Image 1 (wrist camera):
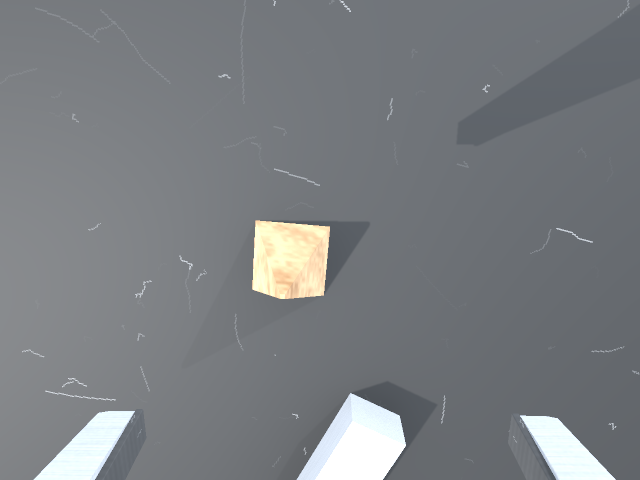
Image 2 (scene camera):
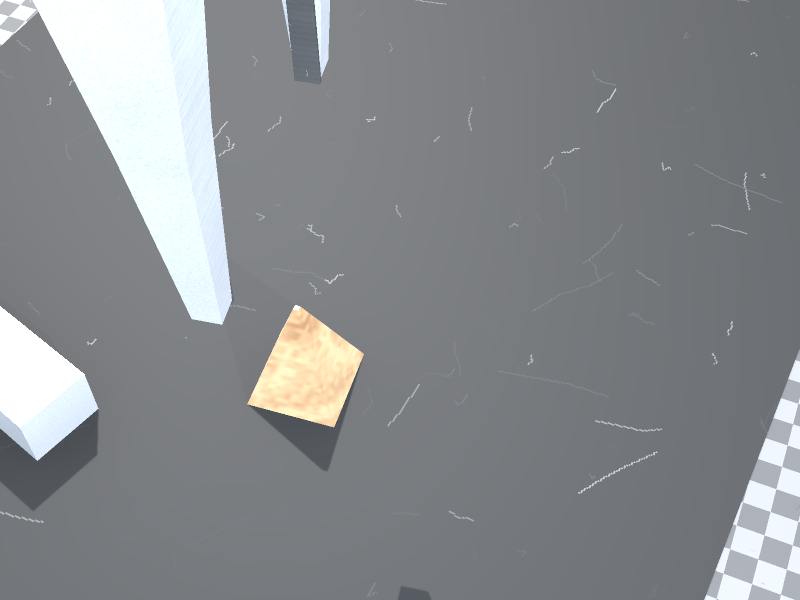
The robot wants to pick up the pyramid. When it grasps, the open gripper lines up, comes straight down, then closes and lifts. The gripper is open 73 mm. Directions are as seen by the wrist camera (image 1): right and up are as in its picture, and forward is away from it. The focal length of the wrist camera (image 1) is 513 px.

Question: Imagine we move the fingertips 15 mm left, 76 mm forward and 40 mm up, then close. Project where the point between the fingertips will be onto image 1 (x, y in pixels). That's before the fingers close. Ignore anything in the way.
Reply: [280, 231]

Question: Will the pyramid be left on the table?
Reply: Yes.

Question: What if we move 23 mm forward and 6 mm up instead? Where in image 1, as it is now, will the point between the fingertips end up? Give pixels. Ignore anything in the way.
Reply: [325, 366]
